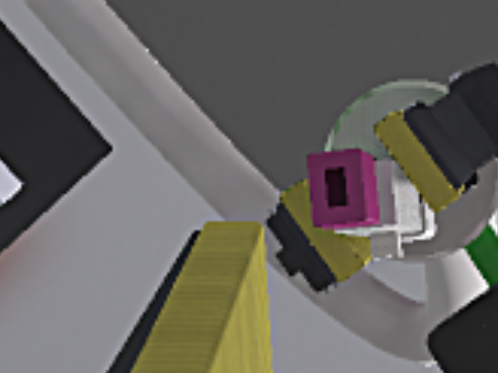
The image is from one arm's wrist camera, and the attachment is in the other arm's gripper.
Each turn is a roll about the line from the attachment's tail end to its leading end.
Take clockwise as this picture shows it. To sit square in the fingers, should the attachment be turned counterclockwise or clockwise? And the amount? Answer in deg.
counterclockwise, 29 degrees

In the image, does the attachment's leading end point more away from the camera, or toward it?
toward
